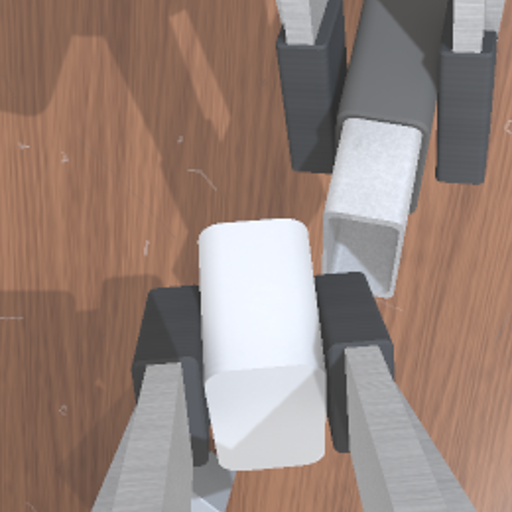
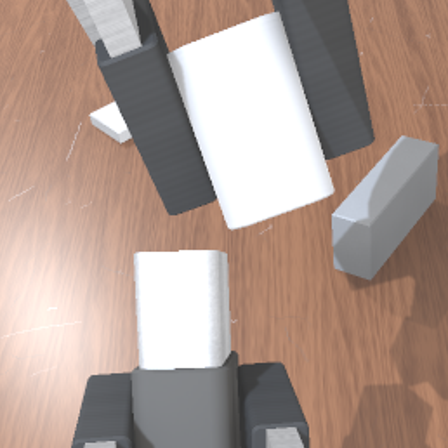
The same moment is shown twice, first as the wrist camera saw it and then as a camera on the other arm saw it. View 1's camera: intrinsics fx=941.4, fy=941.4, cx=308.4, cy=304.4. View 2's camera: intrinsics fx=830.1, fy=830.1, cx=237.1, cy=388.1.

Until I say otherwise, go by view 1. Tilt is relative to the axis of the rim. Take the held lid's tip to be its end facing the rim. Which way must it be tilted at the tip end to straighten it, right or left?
right

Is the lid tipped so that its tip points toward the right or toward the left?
Its tip points toward the left.

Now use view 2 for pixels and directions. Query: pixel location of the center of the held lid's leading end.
(278, 203)

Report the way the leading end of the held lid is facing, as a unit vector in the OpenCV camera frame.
[0.33, 0.90, 0.29]

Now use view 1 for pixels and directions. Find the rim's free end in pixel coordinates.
(360, 258)

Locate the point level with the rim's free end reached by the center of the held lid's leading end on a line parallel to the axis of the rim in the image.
(266, 241)

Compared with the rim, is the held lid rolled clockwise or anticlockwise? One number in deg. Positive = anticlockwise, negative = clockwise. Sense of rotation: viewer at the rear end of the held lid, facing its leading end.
0.4

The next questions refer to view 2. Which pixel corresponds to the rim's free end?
(184, 253)

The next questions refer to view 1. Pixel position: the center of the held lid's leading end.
(257, 281)

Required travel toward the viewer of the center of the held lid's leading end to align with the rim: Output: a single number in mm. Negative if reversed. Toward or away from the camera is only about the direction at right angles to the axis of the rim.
1.8

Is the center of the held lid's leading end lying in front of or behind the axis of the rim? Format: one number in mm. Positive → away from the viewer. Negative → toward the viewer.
1.8

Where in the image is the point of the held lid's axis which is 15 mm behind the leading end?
(262, 349)

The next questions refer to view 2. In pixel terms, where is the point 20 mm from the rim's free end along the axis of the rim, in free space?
(179, 143)

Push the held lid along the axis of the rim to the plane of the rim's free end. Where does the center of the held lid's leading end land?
(279, 250)

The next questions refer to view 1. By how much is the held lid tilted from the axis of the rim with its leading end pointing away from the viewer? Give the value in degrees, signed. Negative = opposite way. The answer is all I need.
12.6

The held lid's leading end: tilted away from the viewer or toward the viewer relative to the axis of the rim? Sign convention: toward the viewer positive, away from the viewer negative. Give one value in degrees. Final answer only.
-12.6

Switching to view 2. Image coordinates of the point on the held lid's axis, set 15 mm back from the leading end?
(251, 122)

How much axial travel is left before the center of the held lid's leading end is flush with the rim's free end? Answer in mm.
8.5 mm

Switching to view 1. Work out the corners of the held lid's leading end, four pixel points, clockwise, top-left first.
(195, 224), (307, 215), (308, 329), (213, 337)
